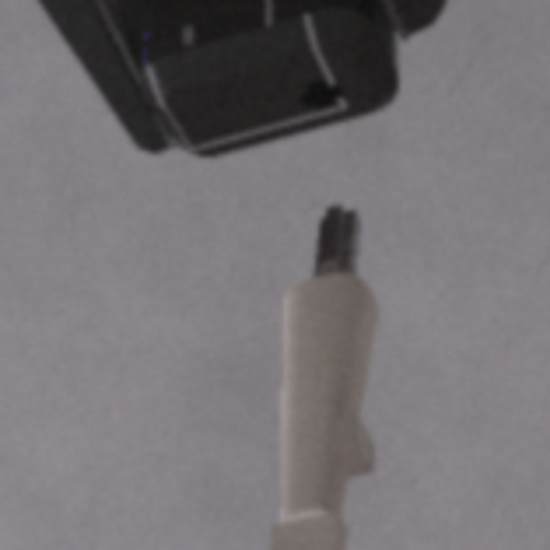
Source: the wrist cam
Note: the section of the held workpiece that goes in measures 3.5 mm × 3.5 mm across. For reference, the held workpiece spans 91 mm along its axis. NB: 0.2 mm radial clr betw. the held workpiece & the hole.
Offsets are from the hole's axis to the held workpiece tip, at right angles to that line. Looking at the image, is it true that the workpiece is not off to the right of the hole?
No

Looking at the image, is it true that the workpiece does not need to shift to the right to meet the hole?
Yes

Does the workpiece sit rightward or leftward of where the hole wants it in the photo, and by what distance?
Rightward, 1 mm

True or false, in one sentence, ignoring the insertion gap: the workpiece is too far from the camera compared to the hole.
True, it is too far from the camera.

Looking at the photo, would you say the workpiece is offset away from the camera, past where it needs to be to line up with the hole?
Yes

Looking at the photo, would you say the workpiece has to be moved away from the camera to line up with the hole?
No

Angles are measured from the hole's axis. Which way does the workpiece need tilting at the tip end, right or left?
Left

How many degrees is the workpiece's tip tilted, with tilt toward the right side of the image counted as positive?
5°

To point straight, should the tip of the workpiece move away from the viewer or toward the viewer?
toward
